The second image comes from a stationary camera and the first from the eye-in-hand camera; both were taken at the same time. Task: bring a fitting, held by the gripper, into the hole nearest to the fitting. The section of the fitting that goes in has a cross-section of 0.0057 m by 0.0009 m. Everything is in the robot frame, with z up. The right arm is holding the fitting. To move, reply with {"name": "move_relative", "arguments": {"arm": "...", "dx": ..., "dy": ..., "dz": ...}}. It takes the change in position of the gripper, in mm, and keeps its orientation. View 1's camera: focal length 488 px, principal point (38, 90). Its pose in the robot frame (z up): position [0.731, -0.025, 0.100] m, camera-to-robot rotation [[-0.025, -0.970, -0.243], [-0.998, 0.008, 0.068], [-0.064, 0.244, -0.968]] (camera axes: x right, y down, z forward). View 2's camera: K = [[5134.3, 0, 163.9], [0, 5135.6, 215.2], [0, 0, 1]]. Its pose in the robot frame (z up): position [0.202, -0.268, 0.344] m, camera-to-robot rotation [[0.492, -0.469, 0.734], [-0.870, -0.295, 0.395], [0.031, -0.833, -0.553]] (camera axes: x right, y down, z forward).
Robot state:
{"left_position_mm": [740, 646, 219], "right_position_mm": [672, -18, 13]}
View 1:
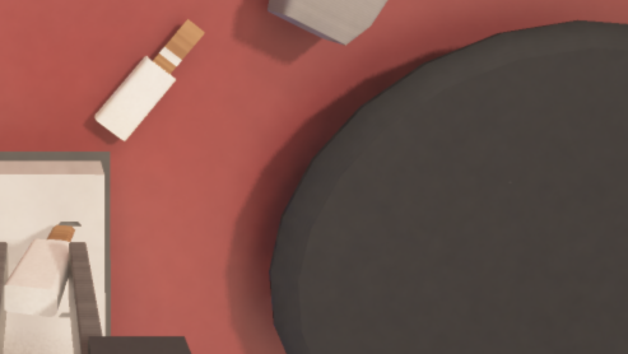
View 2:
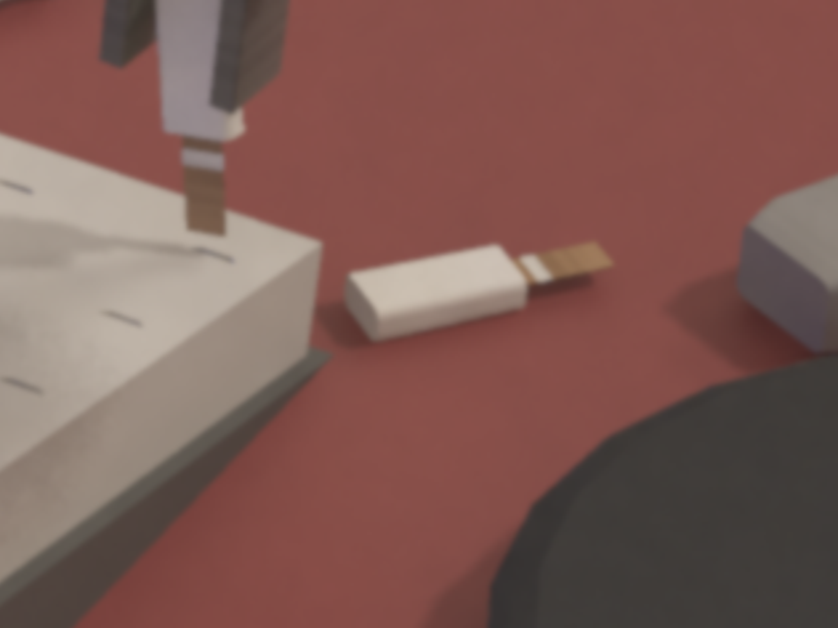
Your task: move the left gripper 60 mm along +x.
{"name": "move_relative", "arguments": {"arm": "left", "dx": 60, "dy": 0, "dz": 0}}

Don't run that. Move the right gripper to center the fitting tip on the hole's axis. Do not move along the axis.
{"name": "move_relative", "arguments": {"arm": "right", "dx": 0, "dy": -1, "dz": 0}}
